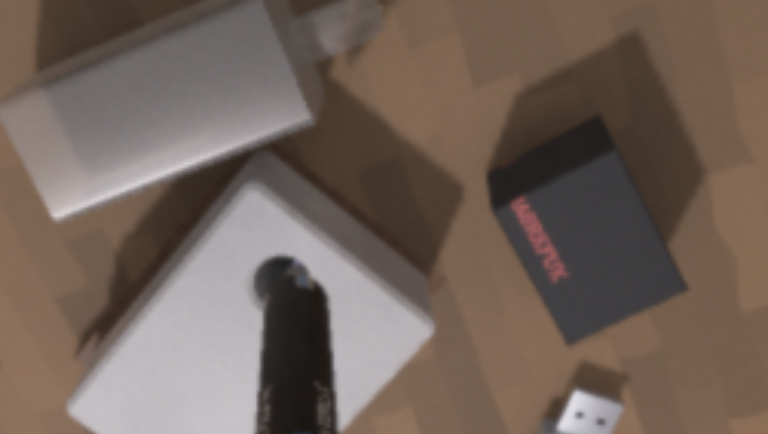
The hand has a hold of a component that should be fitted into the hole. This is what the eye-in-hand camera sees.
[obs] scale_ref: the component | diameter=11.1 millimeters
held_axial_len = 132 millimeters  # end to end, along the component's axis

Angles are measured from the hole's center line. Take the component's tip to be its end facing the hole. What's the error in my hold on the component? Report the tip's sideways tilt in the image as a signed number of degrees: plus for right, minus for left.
-2.5°
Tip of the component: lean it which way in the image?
Right
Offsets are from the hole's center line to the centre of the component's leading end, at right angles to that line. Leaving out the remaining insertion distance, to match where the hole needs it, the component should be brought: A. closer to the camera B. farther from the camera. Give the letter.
B
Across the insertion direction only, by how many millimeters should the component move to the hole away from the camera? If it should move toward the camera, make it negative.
+8.7 mm
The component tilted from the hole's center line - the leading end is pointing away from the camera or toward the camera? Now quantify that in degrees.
0.5° away
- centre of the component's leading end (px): [296, 262]
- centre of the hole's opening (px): [282, 285]
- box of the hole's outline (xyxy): [252, 257, 311, 312]
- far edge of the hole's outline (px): [277, 312]
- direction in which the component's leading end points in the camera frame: [0.00, -0.37, 0.93]
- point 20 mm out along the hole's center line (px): [276, 321]
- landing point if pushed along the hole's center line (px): [299, 246]
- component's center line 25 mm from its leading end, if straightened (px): [290, 309]
